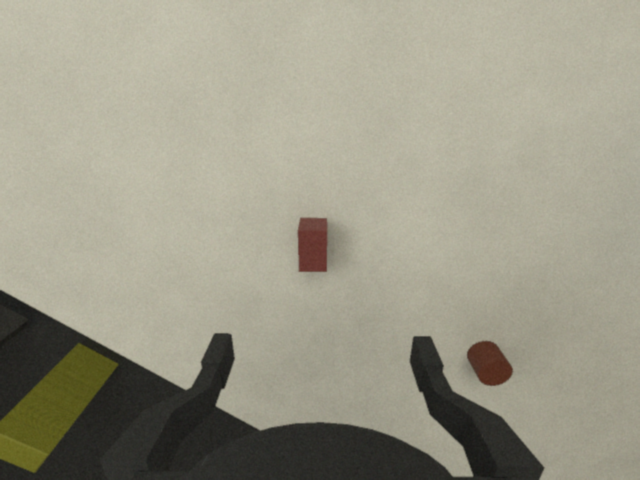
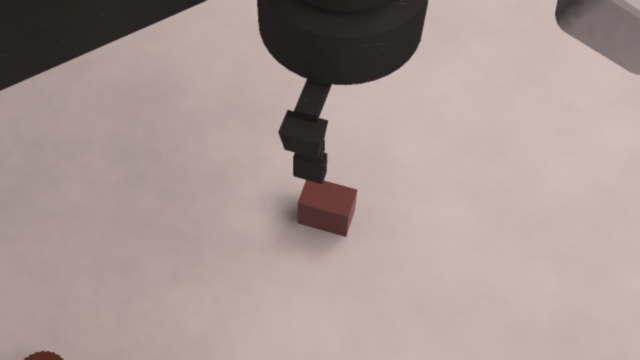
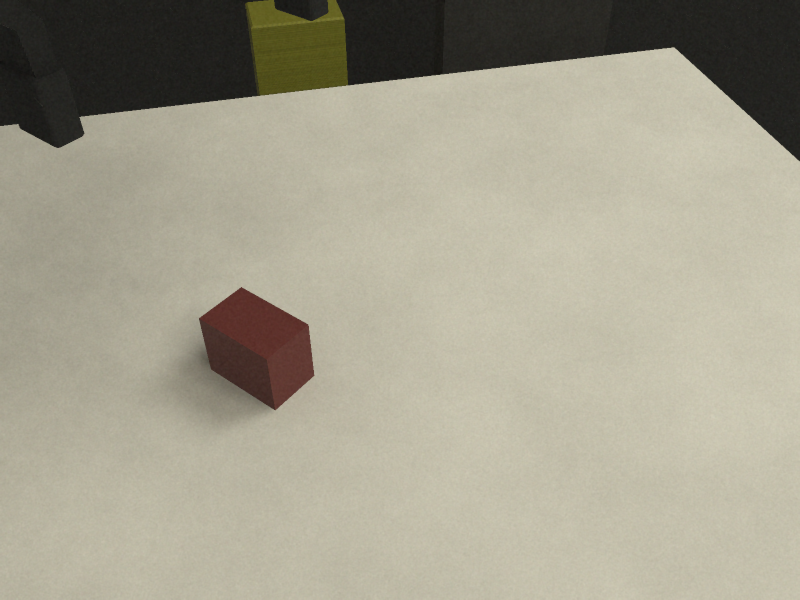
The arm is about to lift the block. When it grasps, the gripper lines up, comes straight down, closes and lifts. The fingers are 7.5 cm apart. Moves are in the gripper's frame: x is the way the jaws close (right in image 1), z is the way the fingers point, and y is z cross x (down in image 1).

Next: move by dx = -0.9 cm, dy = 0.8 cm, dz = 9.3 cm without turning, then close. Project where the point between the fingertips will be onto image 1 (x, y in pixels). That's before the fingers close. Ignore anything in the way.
(310, 262)

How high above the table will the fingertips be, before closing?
3.1 cm

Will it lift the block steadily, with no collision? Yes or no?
No

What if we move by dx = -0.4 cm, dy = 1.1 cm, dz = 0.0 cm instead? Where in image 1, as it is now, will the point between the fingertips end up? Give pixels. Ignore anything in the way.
(311, 367)

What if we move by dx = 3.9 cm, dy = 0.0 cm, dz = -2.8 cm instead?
(433, 406)

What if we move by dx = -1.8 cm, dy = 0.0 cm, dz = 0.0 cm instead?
(278, 347)

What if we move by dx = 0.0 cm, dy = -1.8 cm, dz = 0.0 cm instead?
(322, 313)

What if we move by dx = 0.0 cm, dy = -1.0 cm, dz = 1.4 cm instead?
(322, 309)

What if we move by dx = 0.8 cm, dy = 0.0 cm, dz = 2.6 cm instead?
(337, 311)

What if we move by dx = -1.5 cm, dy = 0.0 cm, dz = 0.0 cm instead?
(287, 347)

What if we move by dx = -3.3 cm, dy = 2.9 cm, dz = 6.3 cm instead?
(271, 312)
